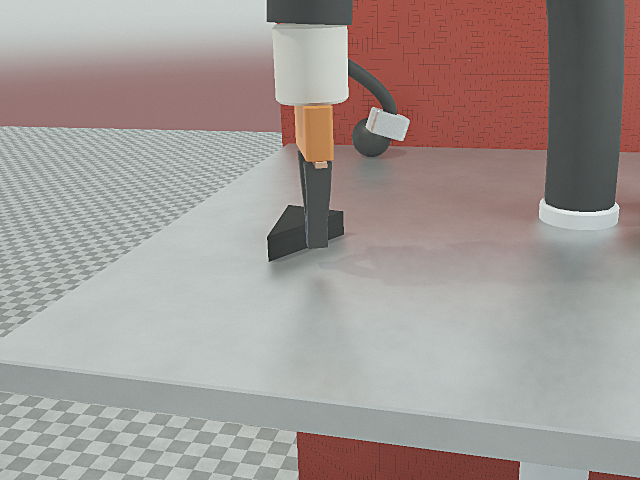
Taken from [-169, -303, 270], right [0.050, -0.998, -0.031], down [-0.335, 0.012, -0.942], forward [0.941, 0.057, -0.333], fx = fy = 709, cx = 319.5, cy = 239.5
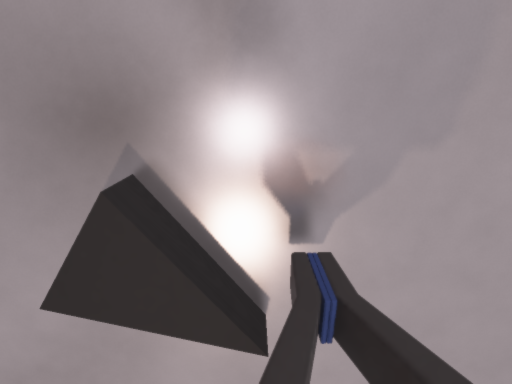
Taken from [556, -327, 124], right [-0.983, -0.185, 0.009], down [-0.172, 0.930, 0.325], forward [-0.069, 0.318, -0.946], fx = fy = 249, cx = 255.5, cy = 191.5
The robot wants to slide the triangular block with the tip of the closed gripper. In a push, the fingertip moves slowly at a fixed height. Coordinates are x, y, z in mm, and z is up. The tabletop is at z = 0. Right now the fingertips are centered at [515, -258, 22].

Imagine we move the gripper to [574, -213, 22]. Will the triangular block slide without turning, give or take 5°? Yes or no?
No

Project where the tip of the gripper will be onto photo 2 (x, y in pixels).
[180, 323]

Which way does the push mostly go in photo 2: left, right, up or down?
left

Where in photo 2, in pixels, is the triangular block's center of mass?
[153, 274]

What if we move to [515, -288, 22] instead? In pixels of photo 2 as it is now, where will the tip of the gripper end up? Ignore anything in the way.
[327, 214]
